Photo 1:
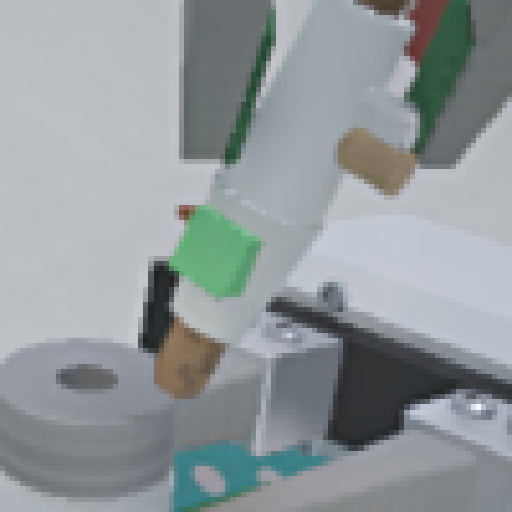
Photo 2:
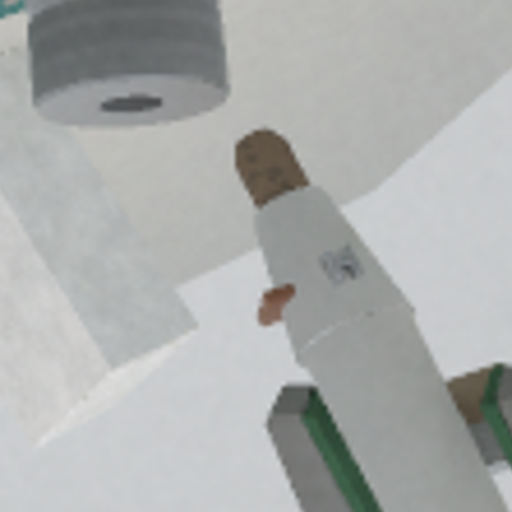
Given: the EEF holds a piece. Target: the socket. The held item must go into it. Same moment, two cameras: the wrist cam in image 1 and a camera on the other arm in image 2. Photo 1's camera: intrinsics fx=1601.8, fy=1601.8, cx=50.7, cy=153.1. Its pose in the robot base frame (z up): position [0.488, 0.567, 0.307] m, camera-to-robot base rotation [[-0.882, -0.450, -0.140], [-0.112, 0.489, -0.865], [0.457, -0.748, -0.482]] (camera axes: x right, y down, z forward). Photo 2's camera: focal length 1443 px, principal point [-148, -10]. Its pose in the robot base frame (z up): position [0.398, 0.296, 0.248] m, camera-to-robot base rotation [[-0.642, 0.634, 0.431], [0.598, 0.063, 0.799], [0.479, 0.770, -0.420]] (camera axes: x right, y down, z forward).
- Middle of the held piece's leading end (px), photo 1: [172, 388]
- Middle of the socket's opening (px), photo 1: [86, 377]
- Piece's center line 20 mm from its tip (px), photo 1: [261, 215]
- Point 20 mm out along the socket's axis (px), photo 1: [95, 200]
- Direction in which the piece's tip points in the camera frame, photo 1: [-0.41, 0.87, 0.26]
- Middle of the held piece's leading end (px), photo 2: [254, 140]
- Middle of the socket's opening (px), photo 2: [131, 105]
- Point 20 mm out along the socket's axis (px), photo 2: [150, 306]
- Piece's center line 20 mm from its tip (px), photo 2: [347, 320]
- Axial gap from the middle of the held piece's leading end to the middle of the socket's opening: 0.004 m
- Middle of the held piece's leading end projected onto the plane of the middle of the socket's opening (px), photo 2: [249, 104]
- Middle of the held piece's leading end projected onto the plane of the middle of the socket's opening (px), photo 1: [170, 422]
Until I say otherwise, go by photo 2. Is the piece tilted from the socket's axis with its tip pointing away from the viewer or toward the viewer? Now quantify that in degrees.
13° away
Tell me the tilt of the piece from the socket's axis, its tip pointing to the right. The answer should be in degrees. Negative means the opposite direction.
-18
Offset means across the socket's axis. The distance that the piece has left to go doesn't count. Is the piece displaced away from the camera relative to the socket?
Yes
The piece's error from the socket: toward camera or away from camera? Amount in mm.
Away from camera, 4 mm.
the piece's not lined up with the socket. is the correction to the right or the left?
to the left
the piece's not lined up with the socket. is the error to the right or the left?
to the right
